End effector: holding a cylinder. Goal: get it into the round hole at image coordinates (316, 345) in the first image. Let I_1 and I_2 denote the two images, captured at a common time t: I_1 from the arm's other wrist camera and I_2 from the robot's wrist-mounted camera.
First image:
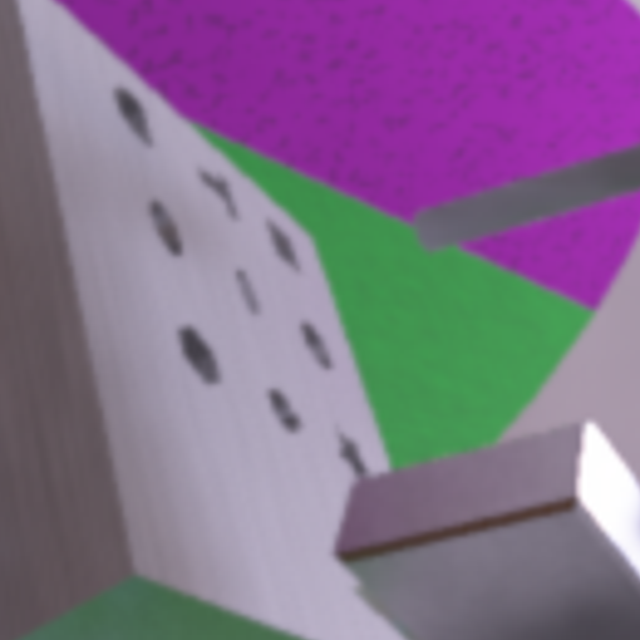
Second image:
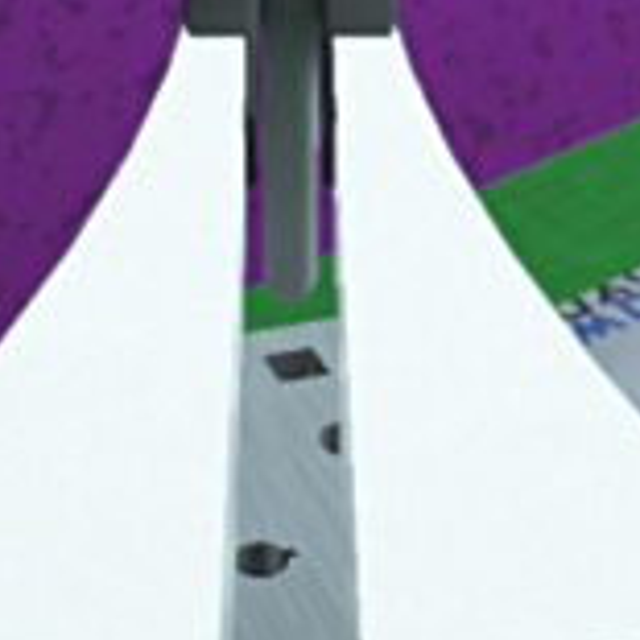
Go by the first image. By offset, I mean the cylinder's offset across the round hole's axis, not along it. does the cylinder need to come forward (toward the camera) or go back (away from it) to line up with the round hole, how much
back, 4 mm

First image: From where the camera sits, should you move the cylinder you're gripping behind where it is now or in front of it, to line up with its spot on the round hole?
Behind

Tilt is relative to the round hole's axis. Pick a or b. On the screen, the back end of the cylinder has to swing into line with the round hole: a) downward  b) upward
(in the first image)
b

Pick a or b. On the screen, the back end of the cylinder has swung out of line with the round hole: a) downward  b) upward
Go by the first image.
a

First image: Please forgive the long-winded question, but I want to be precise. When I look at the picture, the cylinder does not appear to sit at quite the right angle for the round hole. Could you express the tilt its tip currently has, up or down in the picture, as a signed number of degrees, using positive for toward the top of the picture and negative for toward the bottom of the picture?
+11°

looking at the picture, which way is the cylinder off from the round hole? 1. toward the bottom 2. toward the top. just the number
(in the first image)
2

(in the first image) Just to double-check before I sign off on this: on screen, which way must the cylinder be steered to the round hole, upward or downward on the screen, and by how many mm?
Downward, 6 mm

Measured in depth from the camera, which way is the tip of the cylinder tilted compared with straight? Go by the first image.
Away from the camera

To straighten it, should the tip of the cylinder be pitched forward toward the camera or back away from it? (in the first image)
The tip should be pitched forward toward the camera.
